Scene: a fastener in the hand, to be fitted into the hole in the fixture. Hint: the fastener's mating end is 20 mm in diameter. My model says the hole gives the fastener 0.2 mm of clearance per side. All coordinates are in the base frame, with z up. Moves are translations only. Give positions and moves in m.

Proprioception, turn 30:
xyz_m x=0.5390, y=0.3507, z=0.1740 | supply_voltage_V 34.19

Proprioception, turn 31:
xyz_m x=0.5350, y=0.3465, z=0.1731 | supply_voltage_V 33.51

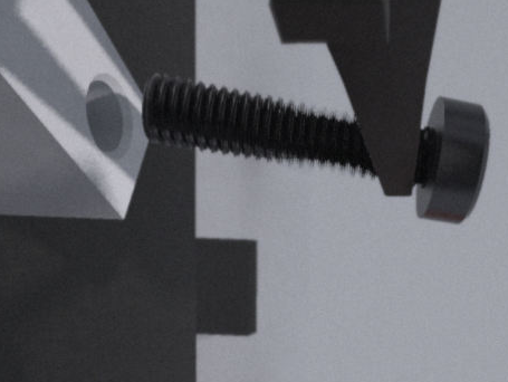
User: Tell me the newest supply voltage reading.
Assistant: 33.51 V

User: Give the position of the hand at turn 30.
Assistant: x=0.5390, y=0.3507, z=0.1740

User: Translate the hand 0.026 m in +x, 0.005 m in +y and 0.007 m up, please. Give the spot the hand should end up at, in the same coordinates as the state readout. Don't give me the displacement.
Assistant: x=0.5610, y=0.3515, z=0.1801
